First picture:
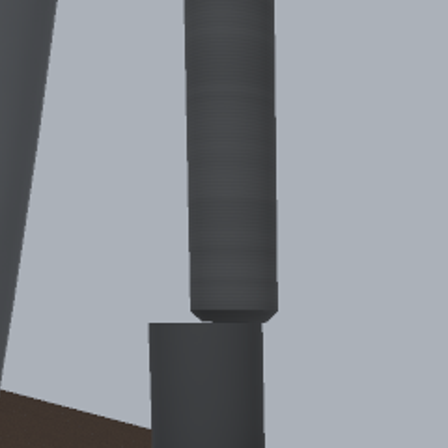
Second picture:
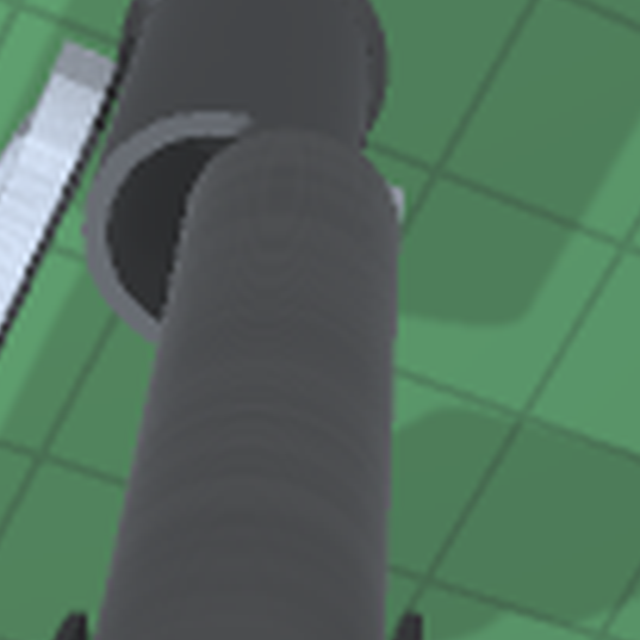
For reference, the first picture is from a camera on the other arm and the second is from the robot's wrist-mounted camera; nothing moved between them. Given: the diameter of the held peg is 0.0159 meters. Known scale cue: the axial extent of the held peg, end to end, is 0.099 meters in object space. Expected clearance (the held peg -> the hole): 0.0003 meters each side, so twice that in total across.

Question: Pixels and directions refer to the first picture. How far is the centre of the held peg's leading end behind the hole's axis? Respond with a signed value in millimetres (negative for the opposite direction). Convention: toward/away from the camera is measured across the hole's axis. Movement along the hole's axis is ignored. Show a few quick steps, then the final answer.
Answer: The first picture: tip at [234, 322], hole at [205, 323]
The second picture: tip at [294, 220], hole at [218, 238]
Let g be the gap along the axis, d the offset away from the first picture's camera, and s the offset to the right in the first picture
s ≈ 5.1 mm
In the first picture it looks 0.2 mm out along the axis: 1.0 g = 0.2
In the second picture it looks -2.6 mm out along the axis: 0.36 g - 0.93 d + 0.03 s = -2.6
Solving: g = 0.2 mm, d = 3.0 mm
Answer: 3.0
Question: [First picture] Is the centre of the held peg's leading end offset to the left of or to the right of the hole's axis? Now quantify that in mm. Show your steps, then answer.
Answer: Tip at [234, 322], hole at [205, 323]
Gap along the axis ≈ 0.2 mm
Pushed straight in, it lands at [234, 323]
Its miss has a component of 28.7 px to the right
Scale that way ≈ 5.59 px/mm
Offset = 28.7 / 5.59 = 5.1 mm
Answer: 5.1 mm right
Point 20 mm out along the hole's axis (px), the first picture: [203, 209]
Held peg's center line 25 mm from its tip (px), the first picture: [232, 183]
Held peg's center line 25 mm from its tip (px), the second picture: [279, 339]
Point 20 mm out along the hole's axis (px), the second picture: [197, 338]
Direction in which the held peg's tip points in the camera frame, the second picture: [-0.14, -0.42, 0.90]
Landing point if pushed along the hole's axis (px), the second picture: [294, 219]
